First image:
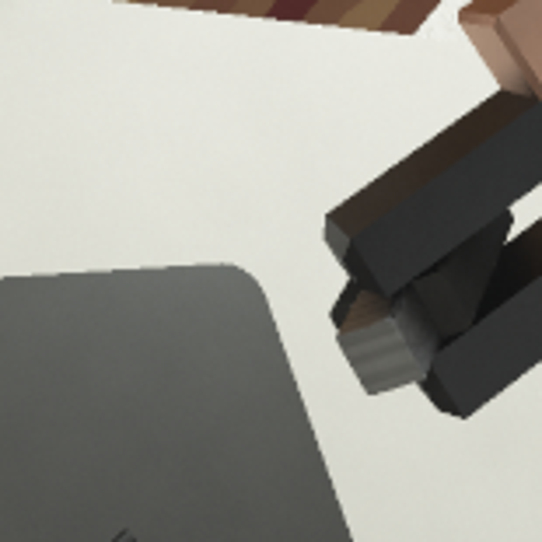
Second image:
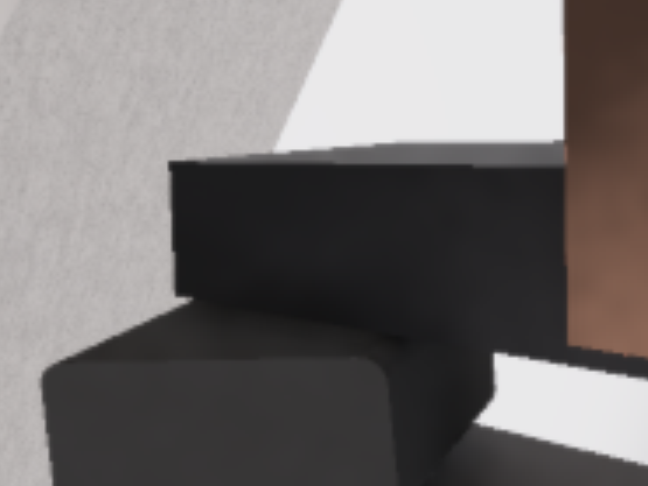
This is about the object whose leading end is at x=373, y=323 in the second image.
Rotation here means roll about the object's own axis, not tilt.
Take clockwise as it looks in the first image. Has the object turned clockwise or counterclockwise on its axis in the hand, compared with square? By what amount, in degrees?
4 degrees clockwise
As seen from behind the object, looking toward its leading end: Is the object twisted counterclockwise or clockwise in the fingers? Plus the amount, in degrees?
4 degrees counterclockwise
